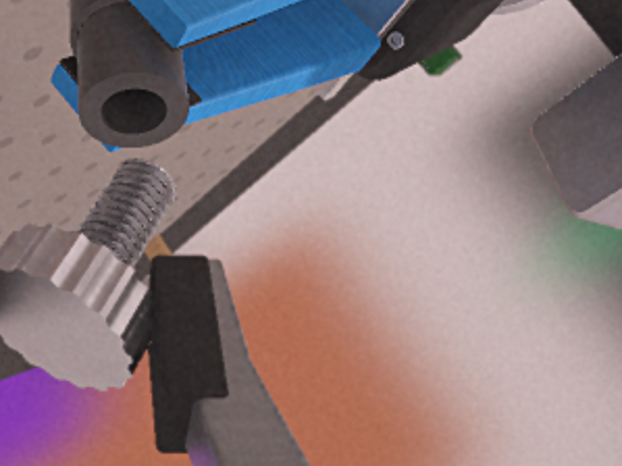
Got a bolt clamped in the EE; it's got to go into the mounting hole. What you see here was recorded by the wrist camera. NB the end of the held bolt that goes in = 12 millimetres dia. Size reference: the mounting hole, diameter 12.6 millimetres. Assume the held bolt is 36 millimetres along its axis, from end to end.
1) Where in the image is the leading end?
x=148, y=181

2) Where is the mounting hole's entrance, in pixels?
x=133, y=112

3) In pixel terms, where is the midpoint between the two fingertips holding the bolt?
x=67, y=288

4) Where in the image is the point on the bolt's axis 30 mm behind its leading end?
x=68, y=304

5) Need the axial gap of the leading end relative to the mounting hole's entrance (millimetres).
12.9 mm

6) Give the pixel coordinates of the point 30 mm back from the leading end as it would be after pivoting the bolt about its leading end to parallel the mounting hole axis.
x=160, y=328

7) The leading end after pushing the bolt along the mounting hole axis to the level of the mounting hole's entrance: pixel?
x=143, y=128

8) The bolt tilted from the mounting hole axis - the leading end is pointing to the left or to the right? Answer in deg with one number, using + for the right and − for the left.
29

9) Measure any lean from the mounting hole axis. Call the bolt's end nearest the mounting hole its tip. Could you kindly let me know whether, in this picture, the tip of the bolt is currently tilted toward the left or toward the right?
The tip is tilted toward the right.

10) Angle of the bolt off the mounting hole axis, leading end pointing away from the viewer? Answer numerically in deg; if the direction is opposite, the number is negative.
6

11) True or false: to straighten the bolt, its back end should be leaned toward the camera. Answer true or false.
false

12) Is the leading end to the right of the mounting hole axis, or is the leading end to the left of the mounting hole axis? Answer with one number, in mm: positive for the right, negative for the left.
1.7

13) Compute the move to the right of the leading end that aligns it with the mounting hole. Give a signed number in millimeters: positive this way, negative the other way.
-1.7

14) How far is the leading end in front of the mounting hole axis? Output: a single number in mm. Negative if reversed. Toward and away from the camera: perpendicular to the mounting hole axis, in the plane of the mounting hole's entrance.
-4.9

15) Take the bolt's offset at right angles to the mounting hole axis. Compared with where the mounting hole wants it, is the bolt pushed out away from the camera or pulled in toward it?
Pushed out
